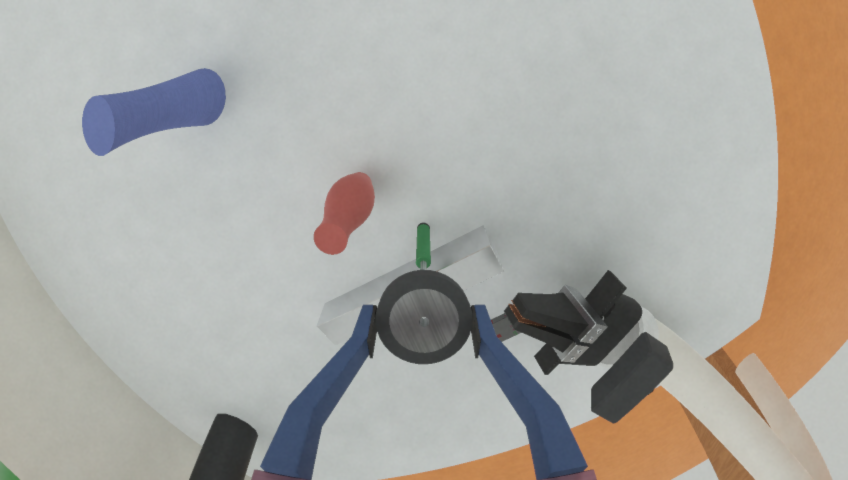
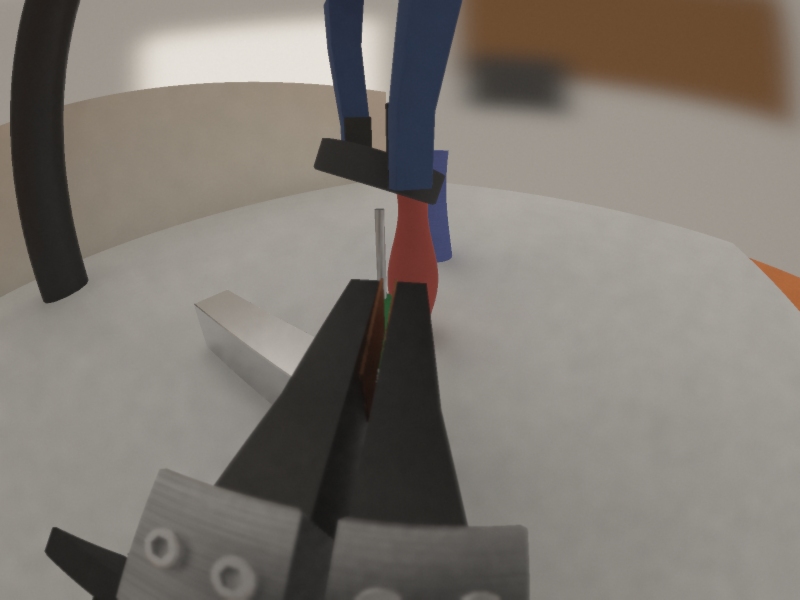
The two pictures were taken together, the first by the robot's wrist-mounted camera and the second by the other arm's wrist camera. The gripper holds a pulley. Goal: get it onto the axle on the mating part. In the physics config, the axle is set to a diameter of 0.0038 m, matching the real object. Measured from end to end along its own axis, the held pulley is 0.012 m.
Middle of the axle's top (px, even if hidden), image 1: (423, 300)
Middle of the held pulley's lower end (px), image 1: (423, 313)
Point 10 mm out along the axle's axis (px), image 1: (423, 311)
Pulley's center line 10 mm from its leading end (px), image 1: (424, 320)
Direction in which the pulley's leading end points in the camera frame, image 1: [-0.02, -0.14, 0.99]
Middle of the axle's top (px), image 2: (379, 209)
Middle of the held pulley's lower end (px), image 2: (374, 185)
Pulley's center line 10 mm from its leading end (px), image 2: (382, 160)
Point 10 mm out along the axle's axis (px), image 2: (378, 183)
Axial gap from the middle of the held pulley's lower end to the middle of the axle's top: 0.0094 m
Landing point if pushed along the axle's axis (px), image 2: (375, 209)
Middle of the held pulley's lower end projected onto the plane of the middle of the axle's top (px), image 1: (423, 302)

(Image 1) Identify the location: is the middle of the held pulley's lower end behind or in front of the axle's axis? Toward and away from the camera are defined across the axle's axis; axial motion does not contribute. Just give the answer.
Behind

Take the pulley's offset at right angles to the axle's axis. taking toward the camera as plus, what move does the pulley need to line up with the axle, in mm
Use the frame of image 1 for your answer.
+1.8 mm

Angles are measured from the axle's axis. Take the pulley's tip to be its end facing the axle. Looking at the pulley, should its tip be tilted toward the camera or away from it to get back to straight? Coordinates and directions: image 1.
toward

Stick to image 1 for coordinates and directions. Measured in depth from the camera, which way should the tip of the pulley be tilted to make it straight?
Toward the camera

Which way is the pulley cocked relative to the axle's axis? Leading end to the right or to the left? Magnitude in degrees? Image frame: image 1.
Left, 1°
